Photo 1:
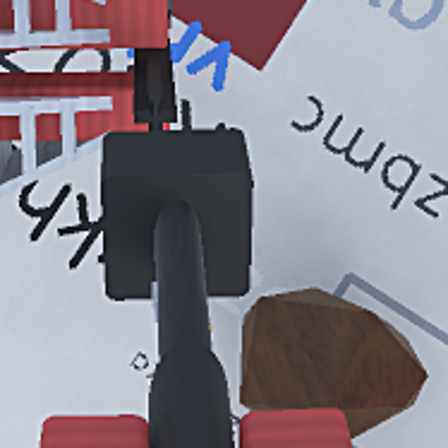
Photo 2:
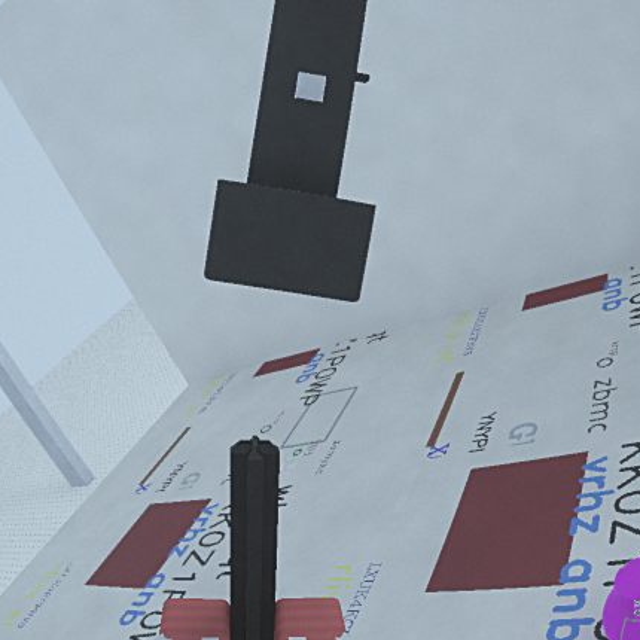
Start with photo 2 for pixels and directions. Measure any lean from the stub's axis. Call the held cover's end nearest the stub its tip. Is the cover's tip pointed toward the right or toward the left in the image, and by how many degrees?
Toward the left, 8.5°
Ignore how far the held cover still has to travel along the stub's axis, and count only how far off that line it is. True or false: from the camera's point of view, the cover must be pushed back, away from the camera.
False
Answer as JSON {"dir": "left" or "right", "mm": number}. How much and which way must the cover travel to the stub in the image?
{"dir": "left", "mm": 2.4}
